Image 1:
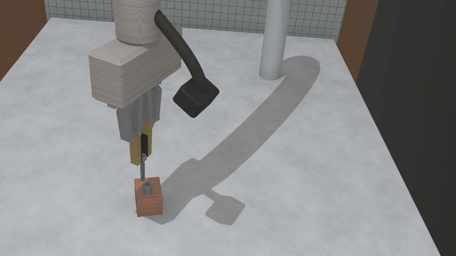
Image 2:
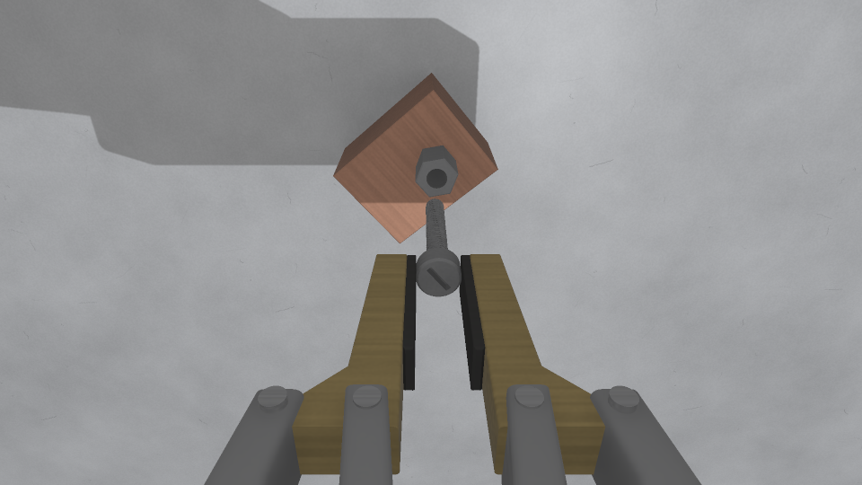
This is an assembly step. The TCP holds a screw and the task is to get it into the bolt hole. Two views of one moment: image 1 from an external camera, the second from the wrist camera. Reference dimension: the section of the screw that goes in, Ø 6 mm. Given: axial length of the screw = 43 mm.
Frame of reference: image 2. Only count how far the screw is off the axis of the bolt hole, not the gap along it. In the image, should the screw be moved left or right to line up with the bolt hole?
Right
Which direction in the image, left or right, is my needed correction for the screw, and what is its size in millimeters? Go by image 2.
Right, 1.2 mm
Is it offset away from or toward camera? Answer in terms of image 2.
Away
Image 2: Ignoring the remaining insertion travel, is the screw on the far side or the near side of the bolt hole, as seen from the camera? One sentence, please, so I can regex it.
It is on the far side.
